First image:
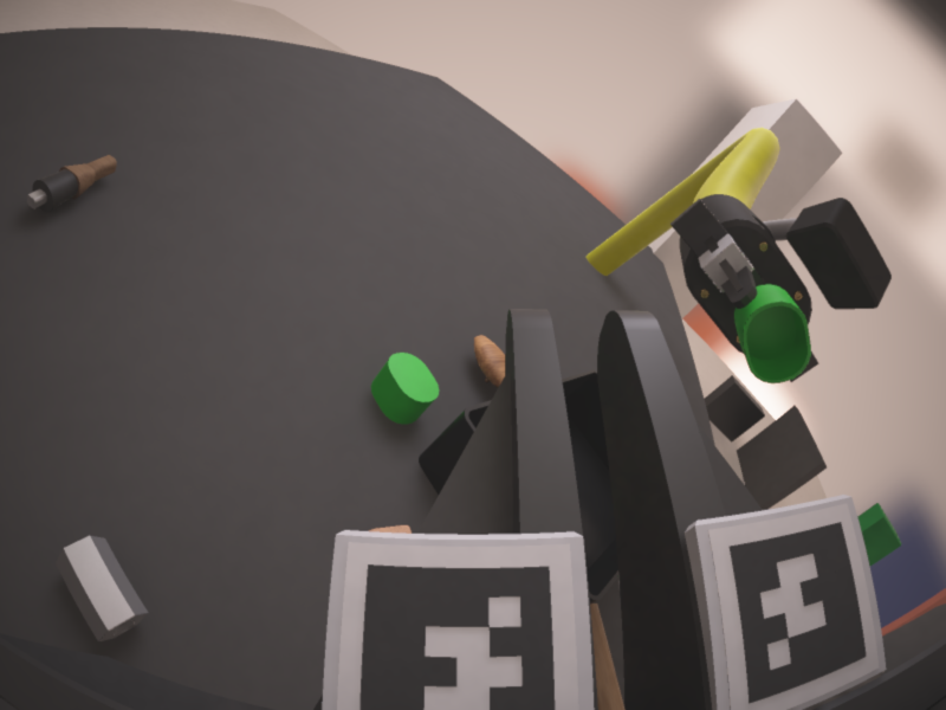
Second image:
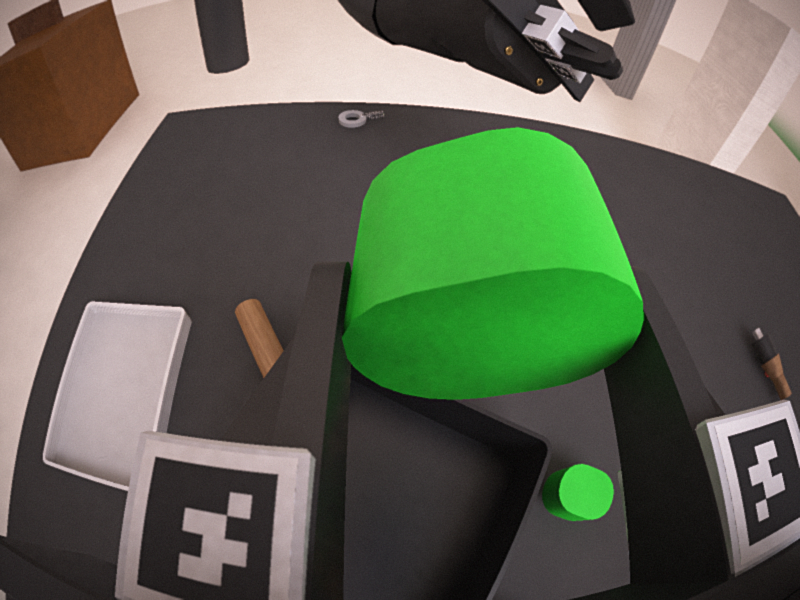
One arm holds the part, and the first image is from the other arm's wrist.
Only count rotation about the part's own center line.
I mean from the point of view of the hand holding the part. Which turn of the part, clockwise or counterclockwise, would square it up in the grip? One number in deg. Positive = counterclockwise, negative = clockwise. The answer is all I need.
-23

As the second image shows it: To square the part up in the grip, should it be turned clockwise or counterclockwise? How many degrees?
23° clockwise

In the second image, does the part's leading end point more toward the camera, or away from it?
away

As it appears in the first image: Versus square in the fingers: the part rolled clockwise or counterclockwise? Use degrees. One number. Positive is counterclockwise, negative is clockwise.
-23
